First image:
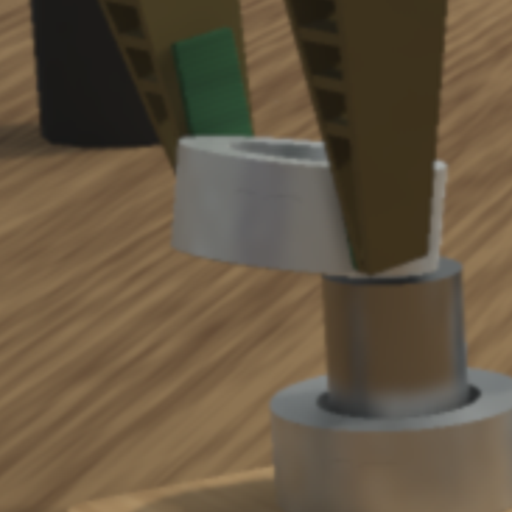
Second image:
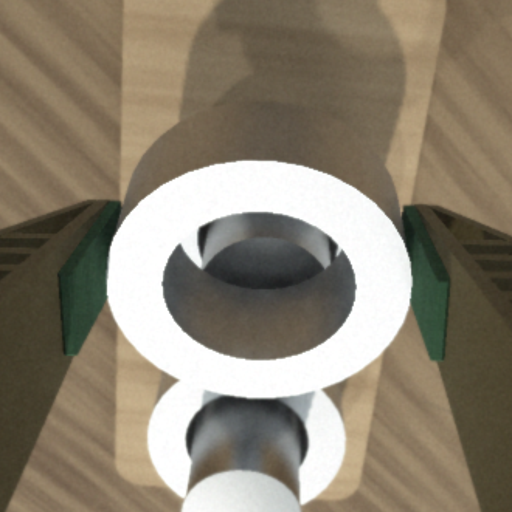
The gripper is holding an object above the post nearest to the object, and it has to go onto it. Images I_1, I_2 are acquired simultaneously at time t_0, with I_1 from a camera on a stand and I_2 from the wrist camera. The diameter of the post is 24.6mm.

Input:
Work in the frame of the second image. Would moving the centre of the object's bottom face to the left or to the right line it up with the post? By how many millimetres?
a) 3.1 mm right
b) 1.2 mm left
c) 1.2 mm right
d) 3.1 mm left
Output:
c
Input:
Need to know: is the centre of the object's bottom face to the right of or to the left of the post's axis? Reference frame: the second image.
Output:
left
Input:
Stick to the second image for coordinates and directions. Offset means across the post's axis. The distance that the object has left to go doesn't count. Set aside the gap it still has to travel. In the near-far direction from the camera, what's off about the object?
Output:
It's too near the camera.
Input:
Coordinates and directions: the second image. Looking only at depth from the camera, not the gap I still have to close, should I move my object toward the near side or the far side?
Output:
Toward the far side.
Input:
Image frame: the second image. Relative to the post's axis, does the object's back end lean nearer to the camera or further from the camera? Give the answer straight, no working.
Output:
further
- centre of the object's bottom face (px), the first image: (304,256)
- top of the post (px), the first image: (391,269)
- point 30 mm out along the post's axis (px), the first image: (382,97)
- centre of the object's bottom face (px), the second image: (262,222)
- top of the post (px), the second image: (264,298)
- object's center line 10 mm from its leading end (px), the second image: (260,259)
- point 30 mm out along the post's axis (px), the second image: (259,401)
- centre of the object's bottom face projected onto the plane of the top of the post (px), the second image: (263,209)
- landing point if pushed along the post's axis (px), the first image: (306,286)
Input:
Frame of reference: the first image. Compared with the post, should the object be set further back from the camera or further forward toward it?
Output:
Further back
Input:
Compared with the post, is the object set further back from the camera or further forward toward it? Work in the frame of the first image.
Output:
Further forward
